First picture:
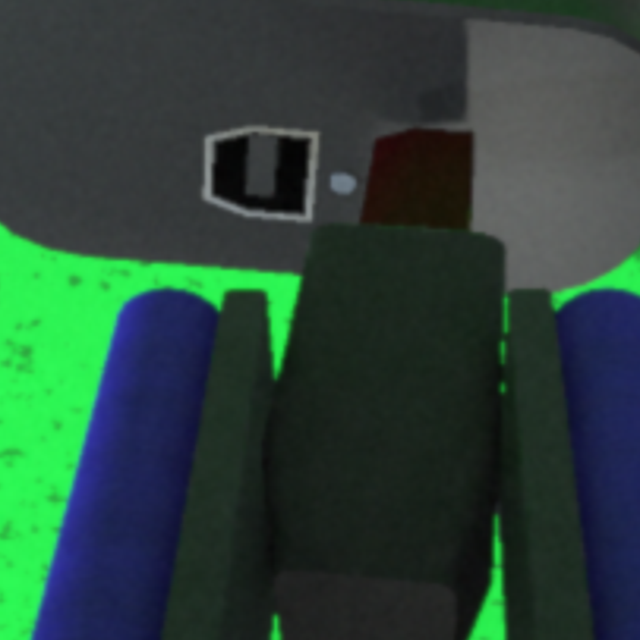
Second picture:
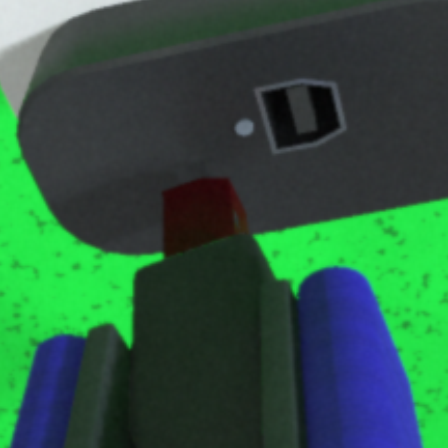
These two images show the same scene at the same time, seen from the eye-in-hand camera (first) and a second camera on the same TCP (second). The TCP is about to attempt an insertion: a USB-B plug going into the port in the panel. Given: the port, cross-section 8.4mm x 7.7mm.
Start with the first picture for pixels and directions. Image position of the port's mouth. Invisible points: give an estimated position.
[260, 172]
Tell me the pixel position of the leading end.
[424, 167]
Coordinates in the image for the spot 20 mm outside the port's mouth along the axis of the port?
[220, 388]
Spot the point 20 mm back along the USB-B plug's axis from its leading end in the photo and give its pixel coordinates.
[395, 397]
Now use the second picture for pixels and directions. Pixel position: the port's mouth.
[302, 114]
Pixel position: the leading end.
[206, 203]
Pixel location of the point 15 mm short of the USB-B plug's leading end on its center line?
[215, 313]
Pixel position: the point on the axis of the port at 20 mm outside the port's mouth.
[320, 252]
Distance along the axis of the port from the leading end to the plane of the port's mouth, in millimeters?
4 mm
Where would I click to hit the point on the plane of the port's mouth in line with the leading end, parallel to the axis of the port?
[207, 176]
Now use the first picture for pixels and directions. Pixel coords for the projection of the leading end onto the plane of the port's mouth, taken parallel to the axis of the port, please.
[425, 128]
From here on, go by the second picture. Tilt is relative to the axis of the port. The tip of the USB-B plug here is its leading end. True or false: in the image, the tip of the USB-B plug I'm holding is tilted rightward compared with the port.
False
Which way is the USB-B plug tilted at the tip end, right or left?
Left
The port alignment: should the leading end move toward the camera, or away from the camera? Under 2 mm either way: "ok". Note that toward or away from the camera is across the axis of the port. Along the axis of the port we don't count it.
Toward
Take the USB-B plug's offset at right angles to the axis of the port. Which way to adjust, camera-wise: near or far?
Near.
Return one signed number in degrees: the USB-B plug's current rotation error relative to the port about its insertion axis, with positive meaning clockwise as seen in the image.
-6.2
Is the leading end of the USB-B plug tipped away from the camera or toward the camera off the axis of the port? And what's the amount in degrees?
0.8 degrees away
